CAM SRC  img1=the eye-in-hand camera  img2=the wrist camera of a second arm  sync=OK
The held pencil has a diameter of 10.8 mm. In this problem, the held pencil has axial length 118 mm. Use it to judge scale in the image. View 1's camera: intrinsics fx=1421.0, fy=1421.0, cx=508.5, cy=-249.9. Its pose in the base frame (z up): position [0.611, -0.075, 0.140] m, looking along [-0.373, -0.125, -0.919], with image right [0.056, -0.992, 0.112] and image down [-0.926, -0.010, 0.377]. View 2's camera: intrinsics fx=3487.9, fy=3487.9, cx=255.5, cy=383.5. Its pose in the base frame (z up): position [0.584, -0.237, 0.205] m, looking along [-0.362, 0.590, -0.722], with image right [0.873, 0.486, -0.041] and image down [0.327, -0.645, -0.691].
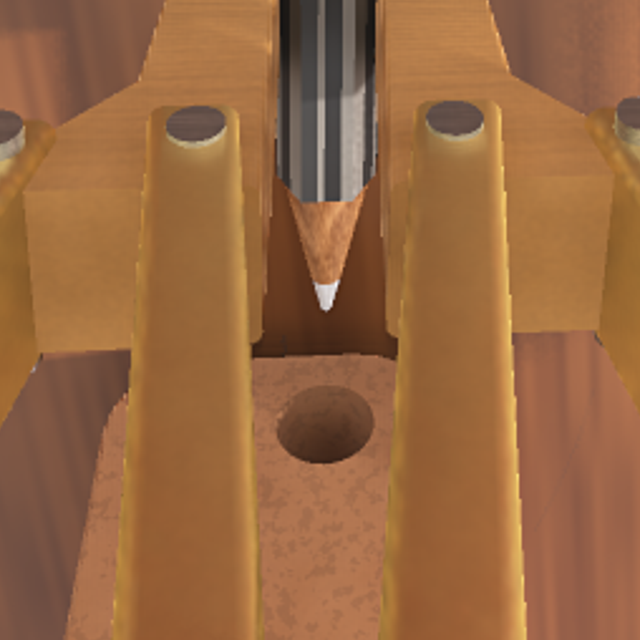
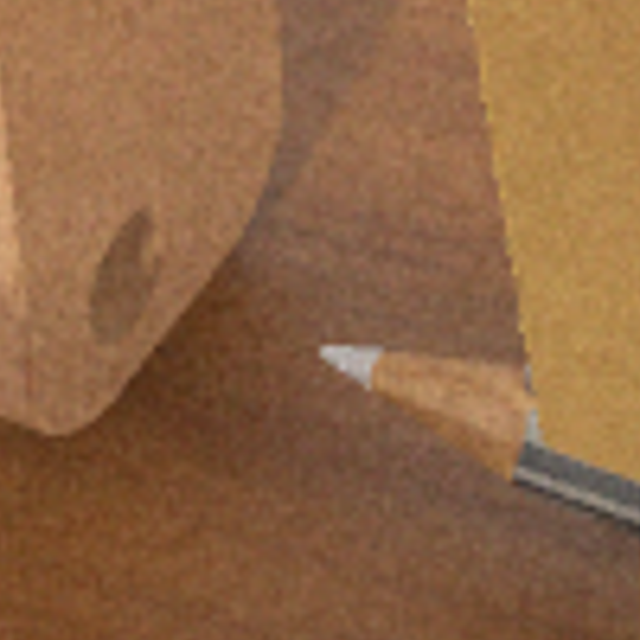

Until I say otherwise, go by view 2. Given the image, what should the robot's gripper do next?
It's lined up and straight, so push it straight in.

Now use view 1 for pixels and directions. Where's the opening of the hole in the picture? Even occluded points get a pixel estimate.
[325, 423]

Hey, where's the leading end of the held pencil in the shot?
[326, 307]

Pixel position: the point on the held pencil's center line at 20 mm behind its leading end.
[327, 163]

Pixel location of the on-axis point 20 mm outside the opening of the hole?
[326, 290]

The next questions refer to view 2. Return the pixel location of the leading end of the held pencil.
[324, 350]

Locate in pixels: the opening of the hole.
[127, 278]

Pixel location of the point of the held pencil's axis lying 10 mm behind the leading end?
[440, 393]

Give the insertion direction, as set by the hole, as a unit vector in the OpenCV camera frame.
[-0.87, -0.33, 0.36]

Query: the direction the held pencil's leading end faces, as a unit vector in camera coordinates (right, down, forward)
[-0.87, -0.33, 0.36]

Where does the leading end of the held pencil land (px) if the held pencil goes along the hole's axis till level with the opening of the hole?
[127, 278]

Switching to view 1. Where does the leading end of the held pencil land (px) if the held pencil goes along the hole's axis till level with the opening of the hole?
[324, 422]
